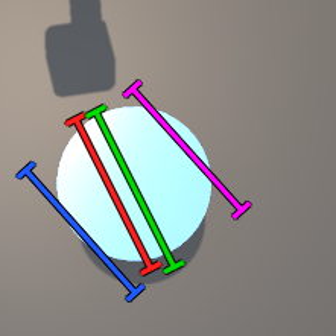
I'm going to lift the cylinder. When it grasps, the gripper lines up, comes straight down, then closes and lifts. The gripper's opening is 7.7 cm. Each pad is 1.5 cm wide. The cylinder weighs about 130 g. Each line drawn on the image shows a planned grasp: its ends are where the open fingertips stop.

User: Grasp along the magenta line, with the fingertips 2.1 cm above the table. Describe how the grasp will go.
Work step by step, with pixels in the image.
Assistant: Open fingertips: (132, 88) and (241, 210)
Way in: clear.
The fingers overlap it by 2.3 cm from their tips.
They meet a corner or a slope.
That's too steep for friction to hold.
Answer: It slips out as the fingers close.
